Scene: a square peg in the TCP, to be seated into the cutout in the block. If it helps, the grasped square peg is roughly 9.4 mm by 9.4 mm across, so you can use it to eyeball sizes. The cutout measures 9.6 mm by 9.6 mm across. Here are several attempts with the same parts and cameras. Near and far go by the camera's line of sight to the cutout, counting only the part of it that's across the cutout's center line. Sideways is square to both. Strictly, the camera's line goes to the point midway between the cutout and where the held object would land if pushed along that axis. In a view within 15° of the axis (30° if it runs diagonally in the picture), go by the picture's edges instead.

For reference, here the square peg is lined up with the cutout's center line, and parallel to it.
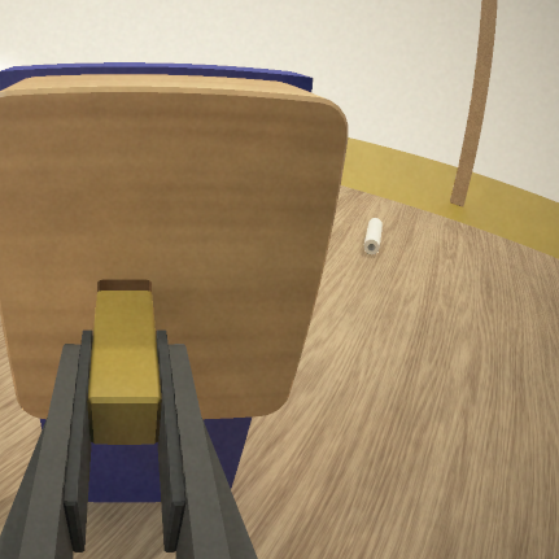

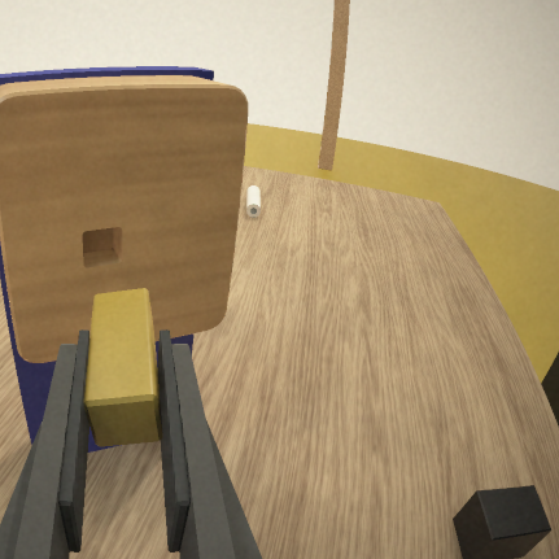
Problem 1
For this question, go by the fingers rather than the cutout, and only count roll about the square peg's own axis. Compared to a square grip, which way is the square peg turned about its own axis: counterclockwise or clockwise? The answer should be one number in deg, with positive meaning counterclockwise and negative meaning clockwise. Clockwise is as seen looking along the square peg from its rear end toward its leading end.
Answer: 9
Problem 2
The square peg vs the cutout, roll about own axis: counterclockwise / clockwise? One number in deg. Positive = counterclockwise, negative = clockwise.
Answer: 9
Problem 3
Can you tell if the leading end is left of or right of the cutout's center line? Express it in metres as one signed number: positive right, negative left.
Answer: -0.0027
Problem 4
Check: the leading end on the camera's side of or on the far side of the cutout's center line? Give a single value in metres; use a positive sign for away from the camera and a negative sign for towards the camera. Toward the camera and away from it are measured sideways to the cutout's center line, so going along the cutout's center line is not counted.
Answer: -0.0046
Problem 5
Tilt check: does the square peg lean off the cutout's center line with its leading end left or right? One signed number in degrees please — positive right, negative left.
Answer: 16
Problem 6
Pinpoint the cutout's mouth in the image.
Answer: (102, 247)
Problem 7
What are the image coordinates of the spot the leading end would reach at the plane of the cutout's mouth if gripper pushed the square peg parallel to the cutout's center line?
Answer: (84, 238)

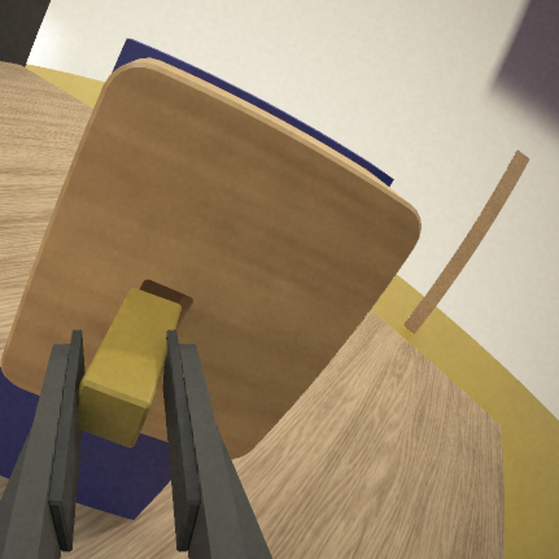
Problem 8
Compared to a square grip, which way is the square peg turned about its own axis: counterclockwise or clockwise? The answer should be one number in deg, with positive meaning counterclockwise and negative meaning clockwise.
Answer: -15
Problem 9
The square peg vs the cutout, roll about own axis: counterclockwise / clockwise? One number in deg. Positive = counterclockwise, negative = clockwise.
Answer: 9
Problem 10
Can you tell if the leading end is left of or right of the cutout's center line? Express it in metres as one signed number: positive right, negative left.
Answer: -0.0015
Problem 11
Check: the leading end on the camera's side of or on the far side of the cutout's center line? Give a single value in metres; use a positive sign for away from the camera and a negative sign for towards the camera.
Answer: 0.0002
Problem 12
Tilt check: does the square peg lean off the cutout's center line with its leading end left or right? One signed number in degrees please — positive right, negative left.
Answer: 9
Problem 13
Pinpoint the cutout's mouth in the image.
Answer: (158, 309)
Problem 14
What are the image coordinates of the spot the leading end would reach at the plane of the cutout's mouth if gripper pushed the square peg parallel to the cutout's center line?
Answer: (150, 309)

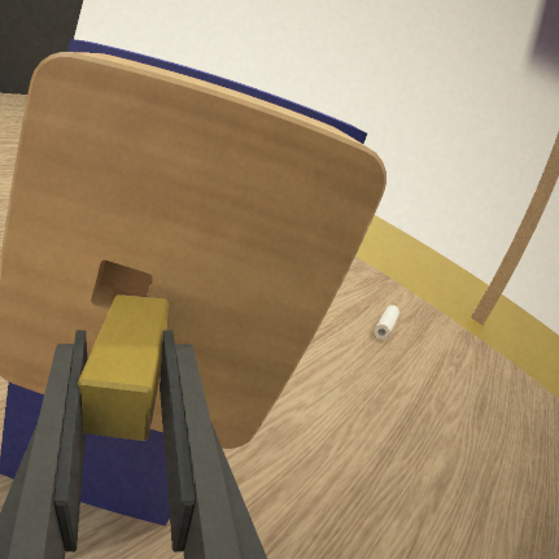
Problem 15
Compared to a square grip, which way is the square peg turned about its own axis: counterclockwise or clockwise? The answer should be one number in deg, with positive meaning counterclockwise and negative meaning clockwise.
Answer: -1
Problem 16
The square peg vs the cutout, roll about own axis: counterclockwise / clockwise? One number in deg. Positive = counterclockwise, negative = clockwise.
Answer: 14
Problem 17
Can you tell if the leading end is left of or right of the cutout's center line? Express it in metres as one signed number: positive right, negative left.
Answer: 0.0050
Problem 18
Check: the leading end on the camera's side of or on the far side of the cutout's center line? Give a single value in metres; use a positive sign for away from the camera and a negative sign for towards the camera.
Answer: 0.0026
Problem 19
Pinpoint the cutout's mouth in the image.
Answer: (121, 289)
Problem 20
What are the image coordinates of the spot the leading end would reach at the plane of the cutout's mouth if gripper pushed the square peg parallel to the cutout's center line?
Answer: (143, 310)

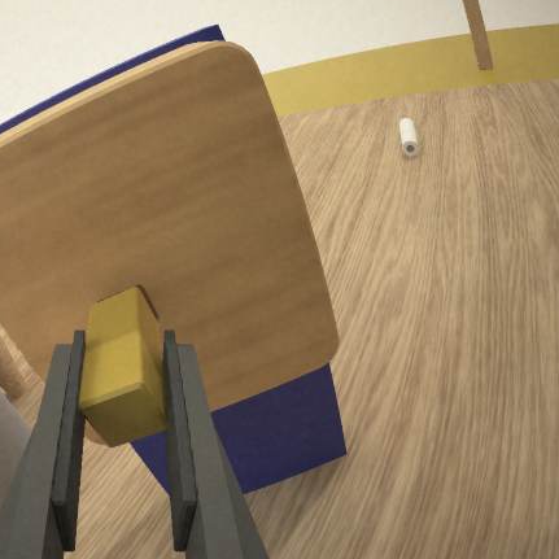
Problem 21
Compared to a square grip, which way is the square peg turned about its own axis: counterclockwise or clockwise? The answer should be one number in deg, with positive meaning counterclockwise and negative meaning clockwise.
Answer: 26
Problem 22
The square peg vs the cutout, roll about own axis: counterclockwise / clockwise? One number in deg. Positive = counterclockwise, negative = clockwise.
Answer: 1
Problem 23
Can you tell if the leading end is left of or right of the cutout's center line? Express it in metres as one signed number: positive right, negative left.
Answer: -0.0007
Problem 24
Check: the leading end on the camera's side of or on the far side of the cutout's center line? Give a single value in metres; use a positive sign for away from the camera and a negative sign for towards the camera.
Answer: -0.0018
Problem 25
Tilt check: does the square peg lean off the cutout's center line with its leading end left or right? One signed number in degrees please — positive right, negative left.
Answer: 1
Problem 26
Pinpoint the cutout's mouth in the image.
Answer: (128, 313)
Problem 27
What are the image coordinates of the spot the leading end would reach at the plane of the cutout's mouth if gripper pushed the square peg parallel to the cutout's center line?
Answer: (124, 305)

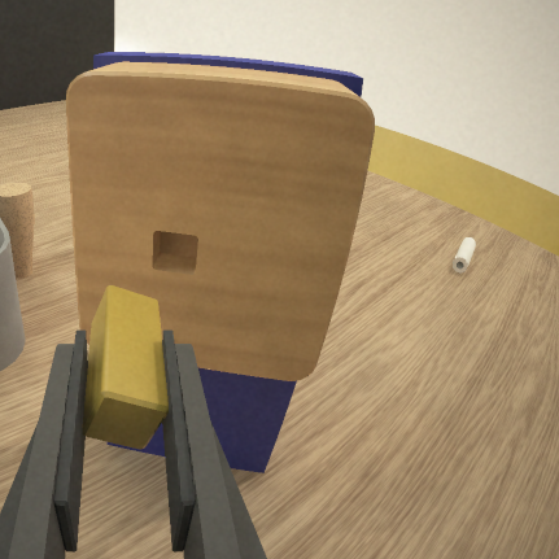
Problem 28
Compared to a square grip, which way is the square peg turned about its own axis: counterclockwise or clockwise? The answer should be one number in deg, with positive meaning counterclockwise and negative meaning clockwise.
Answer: -21
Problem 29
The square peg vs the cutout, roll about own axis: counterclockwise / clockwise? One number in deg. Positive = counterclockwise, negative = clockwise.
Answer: -21
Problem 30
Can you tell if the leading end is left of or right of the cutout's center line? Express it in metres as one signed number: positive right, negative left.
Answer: -0.0045
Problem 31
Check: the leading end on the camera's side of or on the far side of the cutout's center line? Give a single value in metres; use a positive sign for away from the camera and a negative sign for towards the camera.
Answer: 0.0014
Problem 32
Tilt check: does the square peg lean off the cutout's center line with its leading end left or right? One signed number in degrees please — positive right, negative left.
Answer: -14
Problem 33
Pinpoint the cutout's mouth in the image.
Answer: (174, 253)
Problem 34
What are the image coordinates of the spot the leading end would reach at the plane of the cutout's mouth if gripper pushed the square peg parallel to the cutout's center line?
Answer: (153, 250)

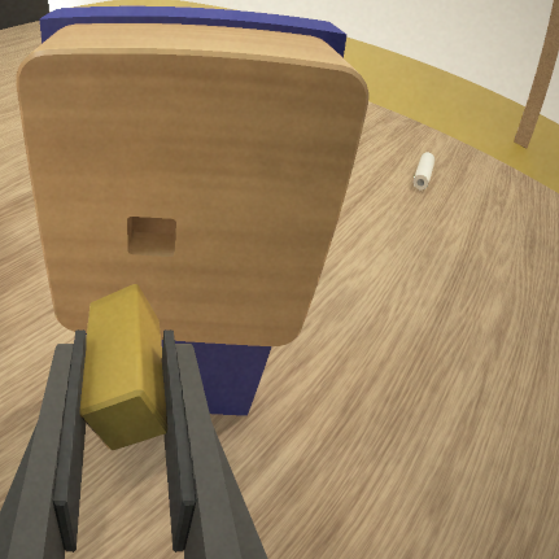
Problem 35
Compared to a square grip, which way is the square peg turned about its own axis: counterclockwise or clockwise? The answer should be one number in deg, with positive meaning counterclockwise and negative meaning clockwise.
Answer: 27
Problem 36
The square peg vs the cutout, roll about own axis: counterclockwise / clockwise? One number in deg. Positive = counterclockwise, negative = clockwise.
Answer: 27
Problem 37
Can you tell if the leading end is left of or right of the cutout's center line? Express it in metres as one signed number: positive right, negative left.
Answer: -0.0027
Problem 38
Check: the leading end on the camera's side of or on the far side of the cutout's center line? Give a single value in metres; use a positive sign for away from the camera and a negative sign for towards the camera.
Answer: 0.0029
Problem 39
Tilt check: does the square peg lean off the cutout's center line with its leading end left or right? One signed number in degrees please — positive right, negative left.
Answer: -6
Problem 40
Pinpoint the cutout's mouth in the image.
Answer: (151, 237)
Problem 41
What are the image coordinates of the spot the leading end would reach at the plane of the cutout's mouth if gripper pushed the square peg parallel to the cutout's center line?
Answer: (136, 246)

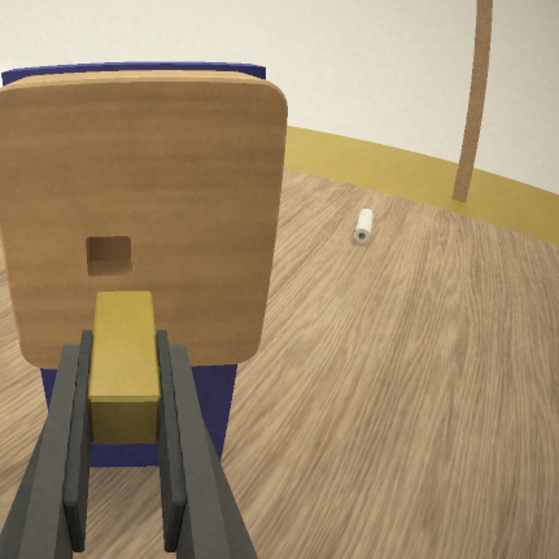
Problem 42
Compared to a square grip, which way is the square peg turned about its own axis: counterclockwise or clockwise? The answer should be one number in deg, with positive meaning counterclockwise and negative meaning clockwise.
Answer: 1
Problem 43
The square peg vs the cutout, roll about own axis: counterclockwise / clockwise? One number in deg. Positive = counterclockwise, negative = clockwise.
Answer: -1
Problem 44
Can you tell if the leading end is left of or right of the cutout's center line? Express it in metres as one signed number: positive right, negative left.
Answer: 0.0034
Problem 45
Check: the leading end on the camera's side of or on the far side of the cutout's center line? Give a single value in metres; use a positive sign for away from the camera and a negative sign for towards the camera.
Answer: -0.0002
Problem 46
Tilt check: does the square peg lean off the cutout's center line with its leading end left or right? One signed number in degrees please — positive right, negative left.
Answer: 0
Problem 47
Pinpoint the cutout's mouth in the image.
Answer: (108, 256)
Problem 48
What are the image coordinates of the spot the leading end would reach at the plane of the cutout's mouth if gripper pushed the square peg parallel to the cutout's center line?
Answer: (124, 256)
